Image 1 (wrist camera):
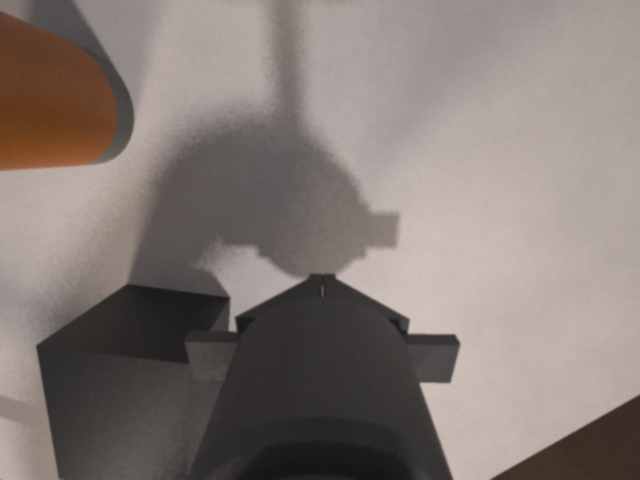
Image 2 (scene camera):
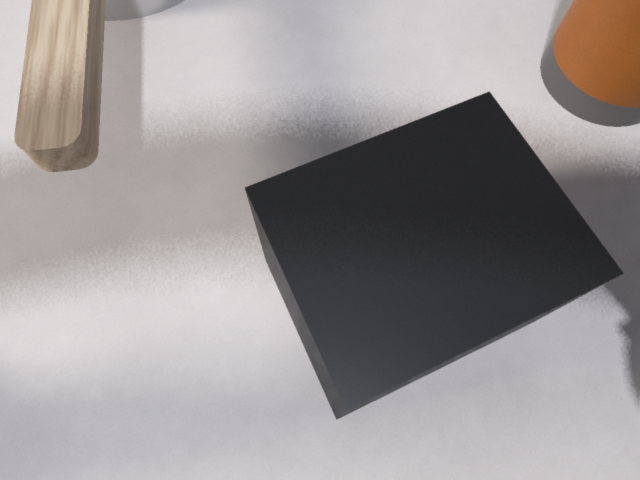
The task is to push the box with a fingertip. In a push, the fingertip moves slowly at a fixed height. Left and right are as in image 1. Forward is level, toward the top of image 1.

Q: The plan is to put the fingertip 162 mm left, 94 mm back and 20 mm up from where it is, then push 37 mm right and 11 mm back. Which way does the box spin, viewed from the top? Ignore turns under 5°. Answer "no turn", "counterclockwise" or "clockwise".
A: counterclockwise
